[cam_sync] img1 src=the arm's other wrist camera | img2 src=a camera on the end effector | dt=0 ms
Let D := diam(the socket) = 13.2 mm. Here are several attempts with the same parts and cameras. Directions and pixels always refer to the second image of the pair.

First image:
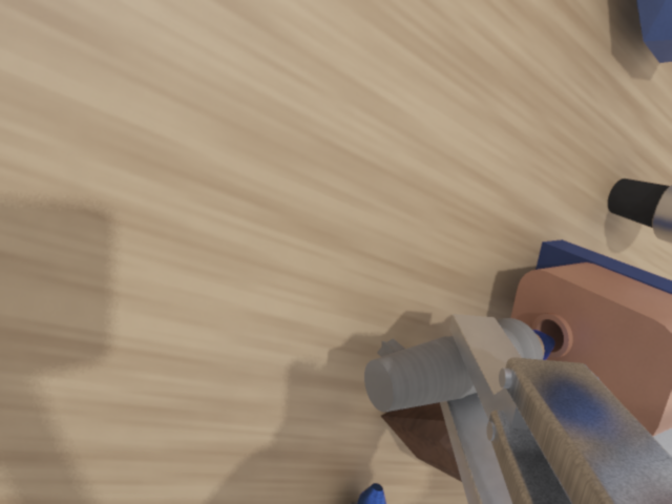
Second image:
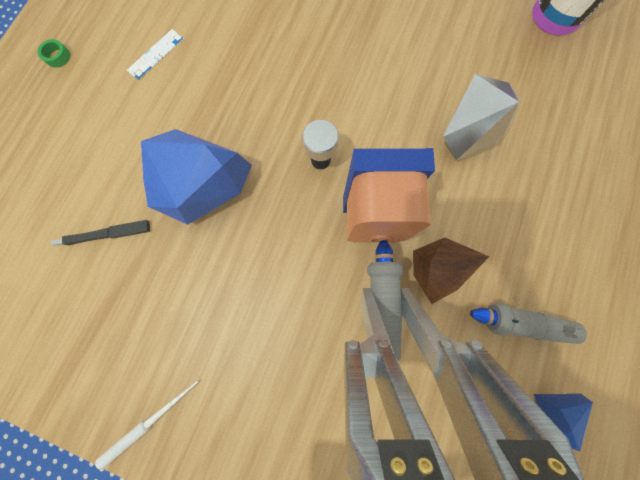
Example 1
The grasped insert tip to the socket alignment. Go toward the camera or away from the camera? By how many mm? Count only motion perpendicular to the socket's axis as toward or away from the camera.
0 mm
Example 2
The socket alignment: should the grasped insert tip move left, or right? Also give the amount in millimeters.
3 mm left
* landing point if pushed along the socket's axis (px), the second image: (383, 240)
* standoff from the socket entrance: 0 mm

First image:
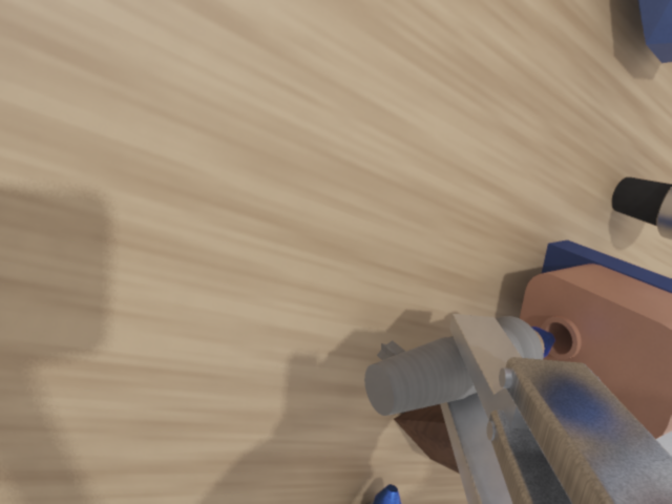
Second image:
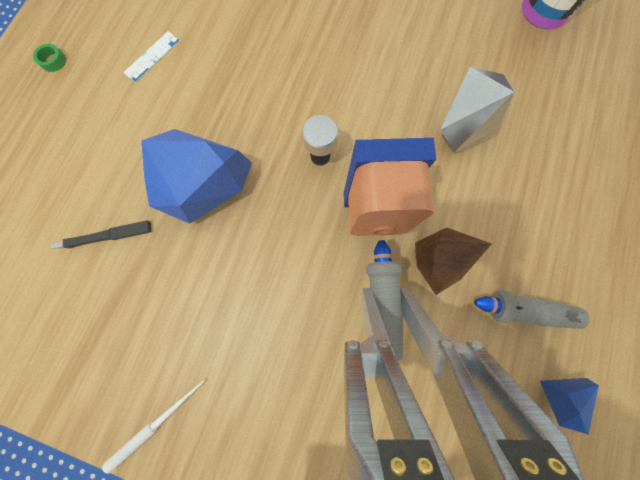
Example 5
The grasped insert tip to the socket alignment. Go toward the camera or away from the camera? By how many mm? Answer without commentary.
1 mm away
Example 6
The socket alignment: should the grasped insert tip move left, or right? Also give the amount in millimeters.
2 mm right
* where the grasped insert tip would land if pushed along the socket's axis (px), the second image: (380, 232)
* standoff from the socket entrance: 7 mm

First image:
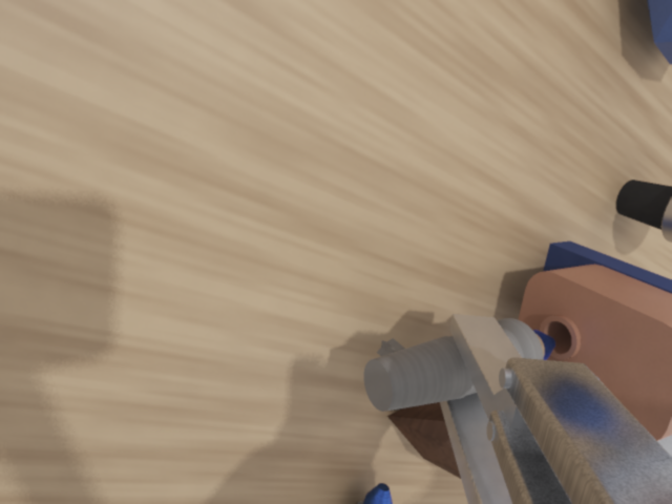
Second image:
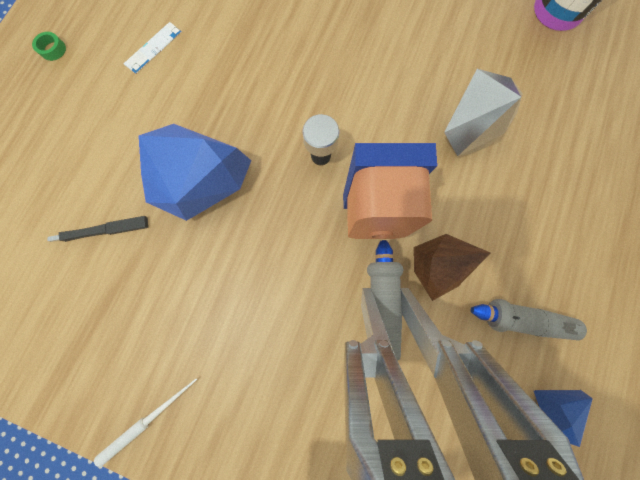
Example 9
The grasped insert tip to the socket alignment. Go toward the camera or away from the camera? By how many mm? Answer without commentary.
1 mm toward
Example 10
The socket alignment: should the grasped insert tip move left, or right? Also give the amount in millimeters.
2 mm left
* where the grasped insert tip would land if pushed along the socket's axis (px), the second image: (383, 236)
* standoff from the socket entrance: 3 mm

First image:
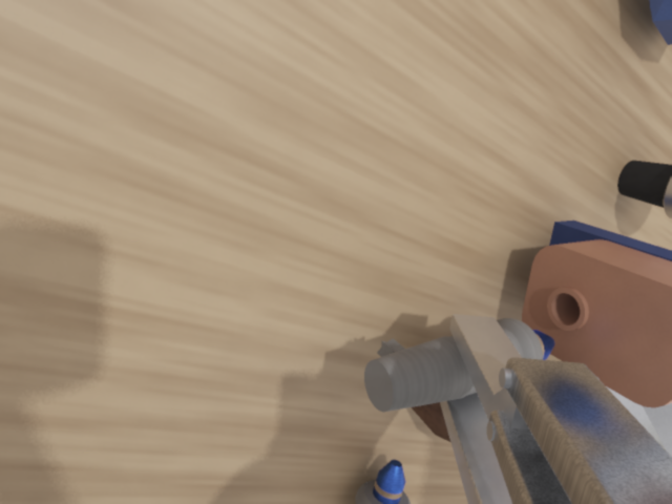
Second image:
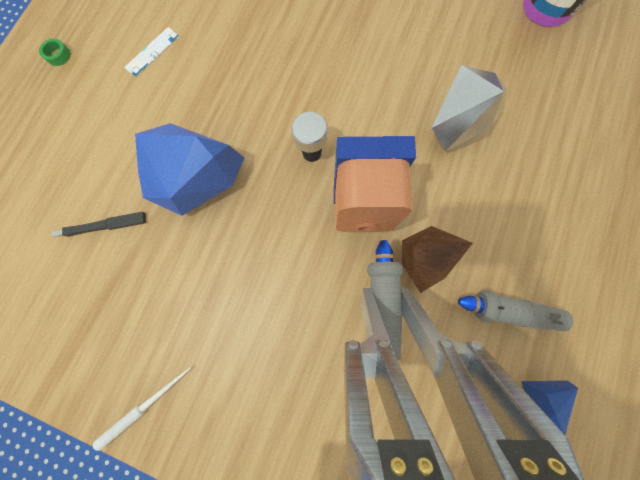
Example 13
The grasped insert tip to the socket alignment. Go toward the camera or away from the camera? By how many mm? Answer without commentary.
1 mm away
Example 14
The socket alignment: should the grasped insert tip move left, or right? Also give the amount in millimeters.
12 mm left
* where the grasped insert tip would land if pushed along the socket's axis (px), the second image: (383, 227)
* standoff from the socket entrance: 10 mm

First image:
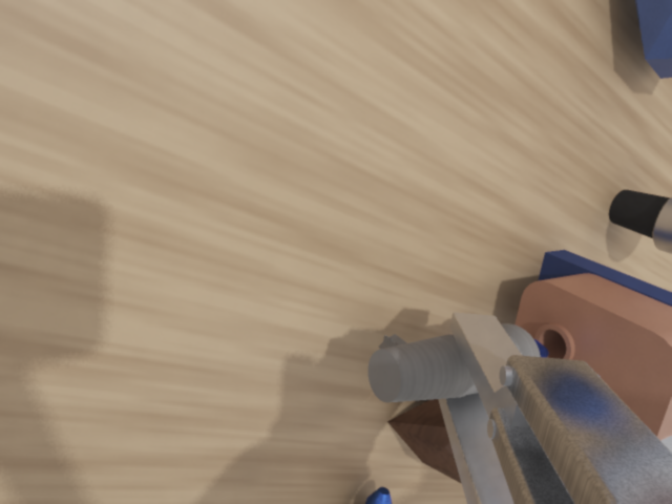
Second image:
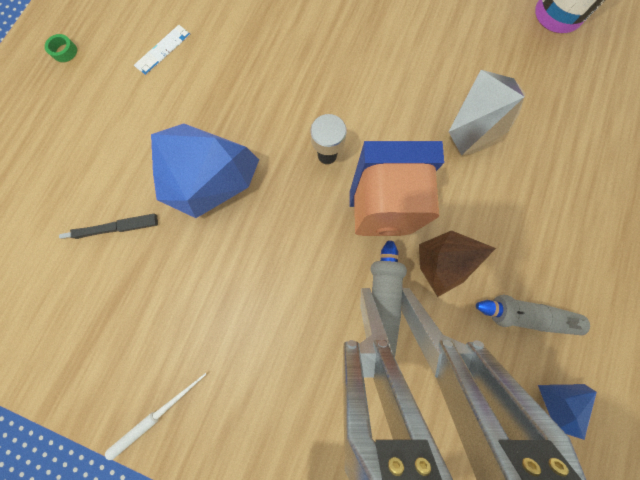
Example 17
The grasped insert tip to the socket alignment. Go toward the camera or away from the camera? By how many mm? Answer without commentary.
1 mm away
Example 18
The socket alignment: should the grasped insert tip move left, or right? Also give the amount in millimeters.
2 mm left
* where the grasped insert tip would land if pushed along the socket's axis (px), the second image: (389, 232)
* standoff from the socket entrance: 7 mm

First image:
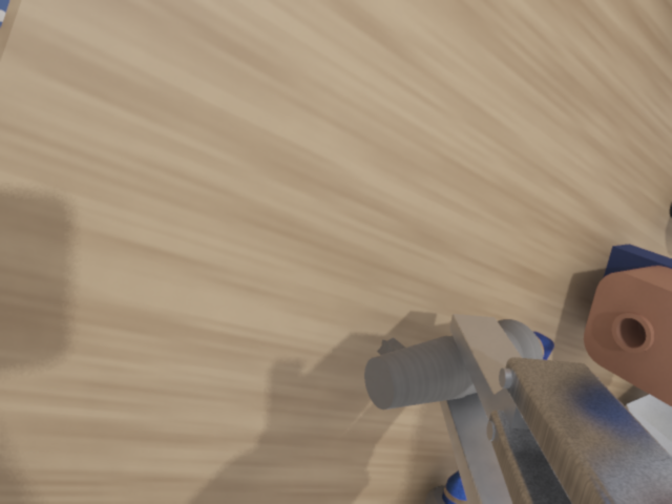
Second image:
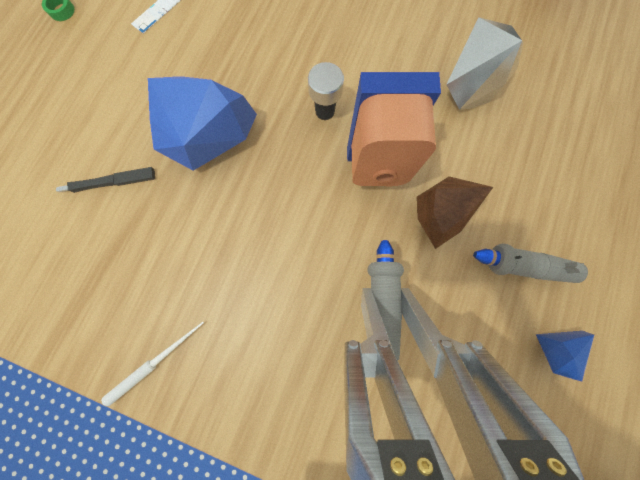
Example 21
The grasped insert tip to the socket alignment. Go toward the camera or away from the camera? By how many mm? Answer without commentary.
5 mm toward
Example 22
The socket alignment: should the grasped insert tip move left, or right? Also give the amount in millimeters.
2 mm right
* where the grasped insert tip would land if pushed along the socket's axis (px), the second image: (382, 180)
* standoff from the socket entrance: 47 mm
